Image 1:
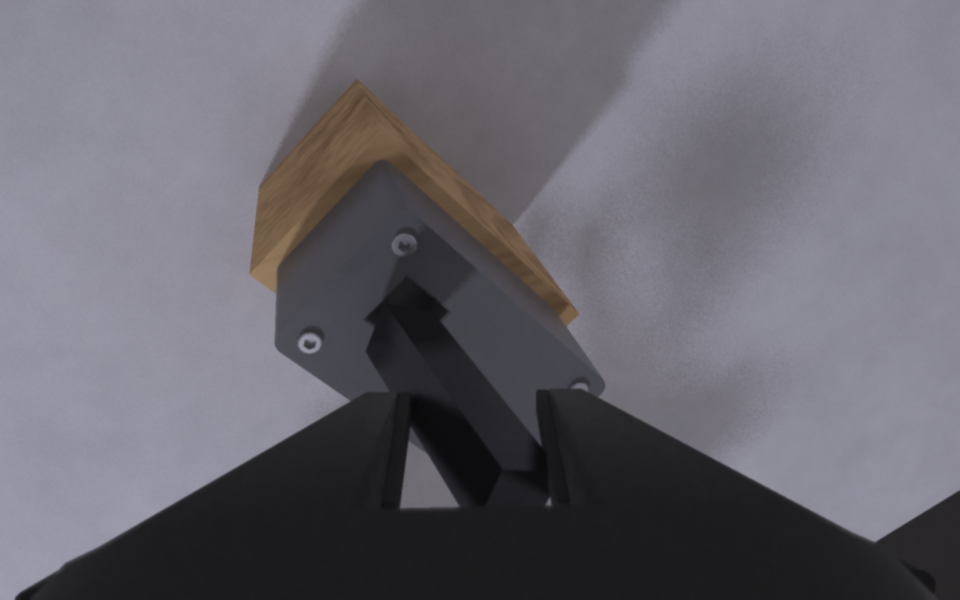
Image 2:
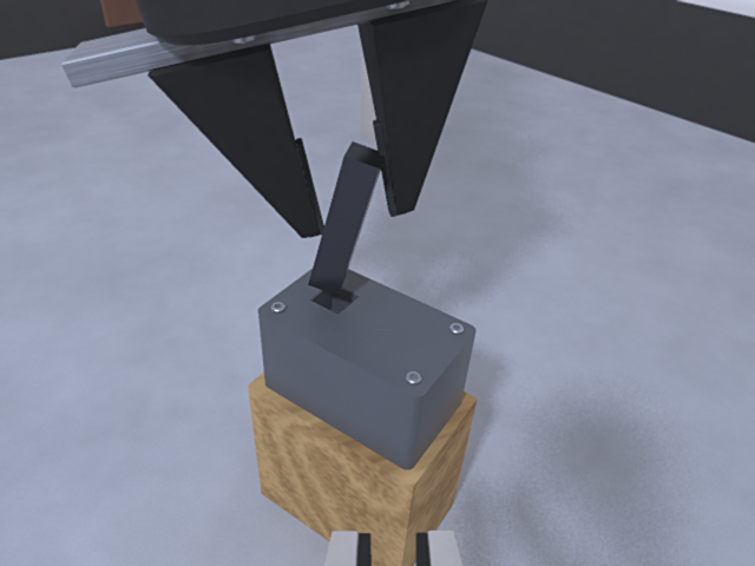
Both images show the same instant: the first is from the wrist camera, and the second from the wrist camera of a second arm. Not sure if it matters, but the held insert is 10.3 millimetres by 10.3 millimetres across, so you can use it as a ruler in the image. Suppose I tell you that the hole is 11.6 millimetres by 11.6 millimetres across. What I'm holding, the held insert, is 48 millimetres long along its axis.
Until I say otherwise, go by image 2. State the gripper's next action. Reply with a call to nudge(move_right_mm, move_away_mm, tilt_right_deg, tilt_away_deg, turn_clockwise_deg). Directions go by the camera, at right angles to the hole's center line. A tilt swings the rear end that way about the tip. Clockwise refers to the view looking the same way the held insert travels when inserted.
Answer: nudge(2.6, -0.1, -13, 3, 23)

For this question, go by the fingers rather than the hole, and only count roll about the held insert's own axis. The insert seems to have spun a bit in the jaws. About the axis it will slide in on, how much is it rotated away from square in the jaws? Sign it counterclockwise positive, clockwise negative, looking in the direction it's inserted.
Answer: -25°

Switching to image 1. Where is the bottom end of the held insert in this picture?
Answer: (399,331)

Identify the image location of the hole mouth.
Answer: (408,315)

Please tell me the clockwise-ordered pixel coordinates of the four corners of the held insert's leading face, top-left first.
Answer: (384,302), (432,311), (413,358), (365,351)

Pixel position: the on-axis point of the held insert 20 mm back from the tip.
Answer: (440,390)

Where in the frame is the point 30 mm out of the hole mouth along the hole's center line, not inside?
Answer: (433,397)

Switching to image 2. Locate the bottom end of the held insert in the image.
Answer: (327,281)

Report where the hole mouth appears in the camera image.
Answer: (335,297)

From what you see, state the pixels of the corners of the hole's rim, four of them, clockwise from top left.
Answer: (310,299), (331,282), (359,295), (338,313)

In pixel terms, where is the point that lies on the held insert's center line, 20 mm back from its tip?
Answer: (341,233)

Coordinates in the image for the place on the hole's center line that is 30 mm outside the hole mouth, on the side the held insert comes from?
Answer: (335,222)

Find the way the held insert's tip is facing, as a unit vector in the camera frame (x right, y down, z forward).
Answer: [-0.28, 0.74, 0.61]

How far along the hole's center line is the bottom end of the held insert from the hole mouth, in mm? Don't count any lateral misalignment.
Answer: 7 mm

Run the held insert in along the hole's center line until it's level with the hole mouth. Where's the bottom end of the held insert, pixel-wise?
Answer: (327,297)

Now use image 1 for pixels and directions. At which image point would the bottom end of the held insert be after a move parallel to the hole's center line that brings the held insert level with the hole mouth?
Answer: (394,314)
